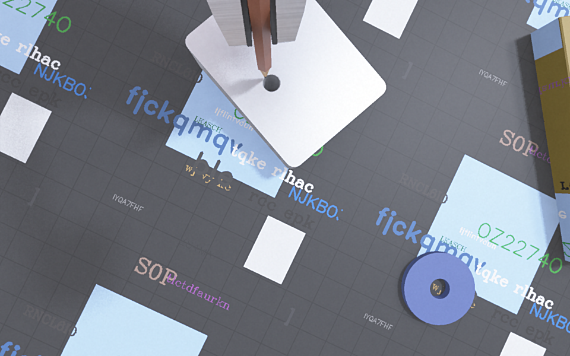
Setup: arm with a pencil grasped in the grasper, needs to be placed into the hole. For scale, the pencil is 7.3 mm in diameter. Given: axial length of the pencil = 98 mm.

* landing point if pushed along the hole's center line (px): (265, 78)

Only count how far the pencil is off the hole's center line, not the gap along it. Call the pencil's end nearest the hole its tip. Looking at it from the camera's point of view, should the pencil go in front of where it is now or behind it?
front

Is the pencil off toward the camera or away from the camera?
away from the camera
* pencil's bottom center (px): (265, 77)
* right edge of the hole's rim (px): (280, 82)
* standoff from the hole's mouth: 1.2 mm
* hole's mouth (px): (271, 82)

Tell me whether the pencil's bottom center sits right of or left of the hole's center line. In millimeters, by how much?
left, 2.9 mm
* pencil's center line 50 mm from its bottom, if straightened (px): (260, 23)

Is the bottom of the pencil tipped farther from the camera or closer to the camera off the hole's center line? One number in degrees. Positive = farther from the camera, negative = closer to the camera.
0.0
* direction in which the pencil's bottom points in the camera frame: [-0.03, 0.01, 1.00]
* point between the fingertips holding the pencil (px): (261, 36)
